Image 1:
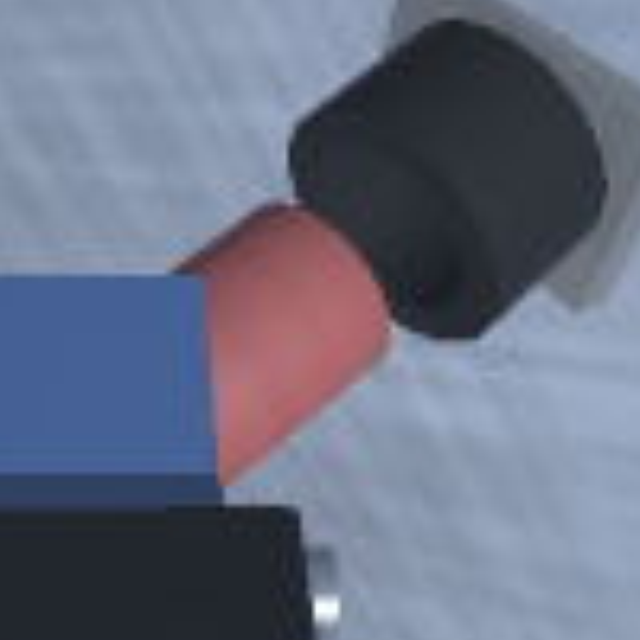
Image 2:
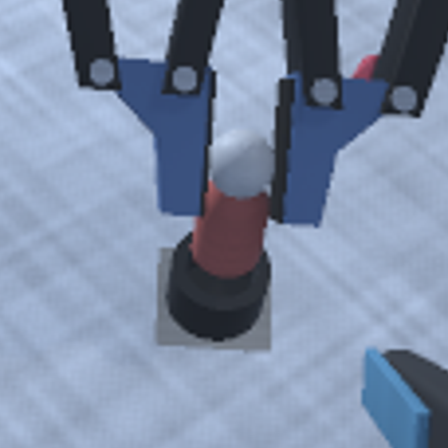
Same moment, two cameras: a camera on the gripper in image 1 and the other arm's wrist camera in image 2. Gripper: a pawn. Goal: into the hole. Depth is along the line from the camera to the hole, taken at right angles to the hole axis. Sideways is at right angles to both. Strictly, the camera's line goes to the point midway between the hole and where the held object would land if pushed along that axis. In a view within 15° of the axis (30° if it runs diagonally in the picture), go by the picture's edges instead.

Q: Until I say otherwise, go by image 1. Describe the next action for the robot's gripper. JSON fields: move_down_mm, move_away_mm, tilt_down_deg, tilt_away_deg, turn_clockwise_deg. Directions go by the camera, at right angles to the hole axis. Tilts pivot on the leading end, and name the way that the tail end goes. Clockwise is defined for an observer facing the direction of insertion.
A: {"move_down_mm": 0.2, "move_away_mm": -0.1, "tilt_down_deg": 0, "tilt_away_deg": 1, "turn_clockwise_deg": 0}
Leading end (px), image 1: (322, 281)
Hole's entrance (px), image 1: (389, 229)
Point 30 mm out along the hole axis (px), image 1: (78, 475)
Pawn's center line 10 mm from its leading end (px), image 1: (221, 360)
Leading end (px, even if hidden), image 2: (225, 249)
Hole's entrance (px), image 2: (221, 266)
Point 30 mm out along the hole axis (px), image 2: (240, 181)
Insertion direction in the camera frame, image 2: [-0.02, 0.57, 0.82]
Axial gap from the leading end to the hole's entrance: 6.9 mm
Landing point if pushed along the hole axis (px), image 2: (221, 267)
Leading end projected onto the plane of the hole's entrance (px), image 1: (386, 227)
